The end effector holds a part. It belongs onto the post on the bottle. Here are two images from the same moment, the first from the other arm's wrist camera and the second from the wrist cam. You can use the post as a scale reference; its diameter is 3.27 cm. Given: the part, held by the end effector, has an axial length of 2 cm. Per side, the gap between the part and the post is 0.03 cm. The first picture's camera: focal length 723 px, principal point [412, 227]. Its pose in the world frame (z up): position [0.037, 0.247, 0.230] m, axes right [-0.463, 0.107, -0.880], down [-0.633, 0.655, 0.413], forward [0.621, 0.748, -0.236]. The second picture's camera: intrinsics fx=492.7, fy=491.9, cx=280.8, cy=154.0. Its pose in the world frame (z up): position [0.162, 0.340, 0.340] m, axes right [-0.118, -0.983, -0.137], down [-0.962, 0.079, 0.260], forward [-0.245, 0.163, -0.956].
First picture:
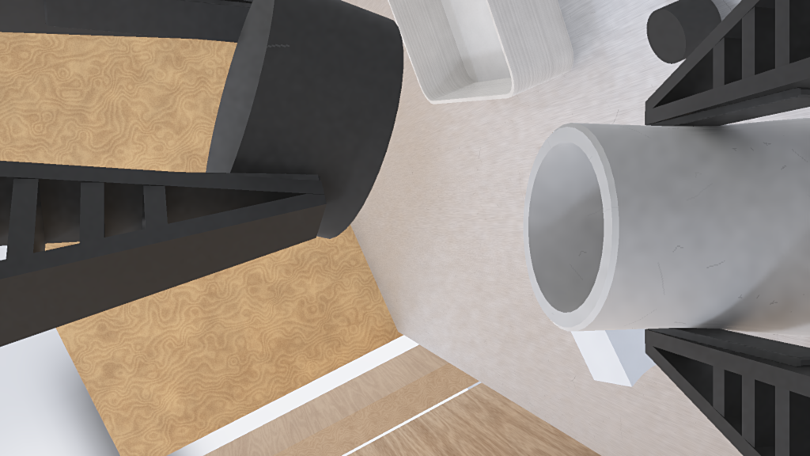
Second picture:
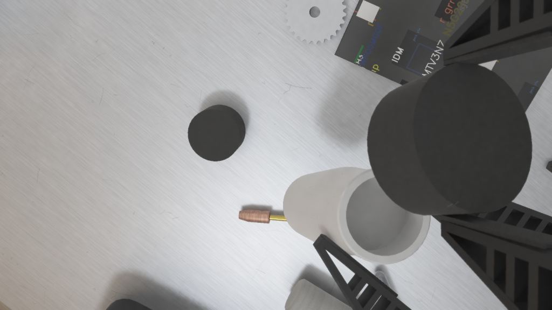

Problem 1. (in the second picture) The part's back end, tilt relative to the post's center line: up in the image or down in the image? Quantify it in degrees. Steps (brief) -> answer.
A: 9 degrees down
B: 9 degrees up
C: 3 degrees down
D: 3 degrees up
Leading end at [423, 148]
10 mm back along its center line: [448, 142]
If it were straight, that would be at [439, 145]
The difference has a component of 2.4 px up in the image
At about 3.87 px/mm, that's 2.4 / 3.87 = 0.6 mm
Its back end leans asin(0.6 / 10) = 3° that way, so its leading end points down in the image
So: D

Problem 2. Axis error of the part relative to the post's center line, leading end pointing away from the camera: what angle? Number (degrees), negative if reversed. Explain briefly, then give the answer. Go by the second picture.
If it were straight, the part would be seen about 23° from end-on
It's seen about 40° from end-on
Its back end leans 40 - 23 = 17° away from the camera, so its leading end points toward the camera
So: -17

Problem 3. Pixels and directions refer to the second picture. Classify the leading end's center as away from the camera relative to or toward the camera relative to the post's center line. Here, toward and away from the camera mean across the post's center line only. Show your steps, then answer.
The second picture: leading end at [423, 148], post at [385, 215]
The first picture: leading end at [354, 129], post at [561, 227]
Let g be the gap along the axis, d the offset away from the second picture's camera, and s the offset downward in the second picture
s ≈ -19.8 mm
In the second picture it looks 8.1 mm out along the axis: 0.32 g + 0.93 d + 0.17 s = 8.1
In the first picture it looks 33.1 mm out along the axis: 0.9 g - 0.32 d - 0.28 s = 33.1
Solving: g = 31.2 mm, d = 1.6 mm
So: Away

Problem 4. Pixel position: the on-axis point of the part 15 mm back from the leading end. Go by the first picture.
[265, 102]

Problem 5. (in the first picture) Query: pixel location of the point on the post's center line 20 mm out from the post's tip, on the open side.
[439, 227]

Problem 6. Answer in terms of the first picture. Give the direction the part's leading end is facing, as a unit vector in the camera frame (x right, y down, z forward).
[0.89, 0.23, 0.39]

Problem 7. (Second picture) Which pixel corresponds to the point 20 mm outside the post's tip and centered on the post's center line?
[407, 218]

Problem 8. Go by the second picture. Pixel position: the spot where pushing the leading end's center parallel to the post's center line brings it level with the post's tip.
[386, 156]

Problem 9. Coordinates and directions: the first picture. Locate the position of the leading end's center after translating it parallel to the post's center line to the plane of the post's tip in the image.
[531, 135]

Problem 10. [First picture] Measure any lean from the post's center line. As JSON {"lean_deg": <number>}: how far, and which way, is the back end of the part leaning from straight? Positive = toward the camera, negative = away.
{"lean_deg": 9}
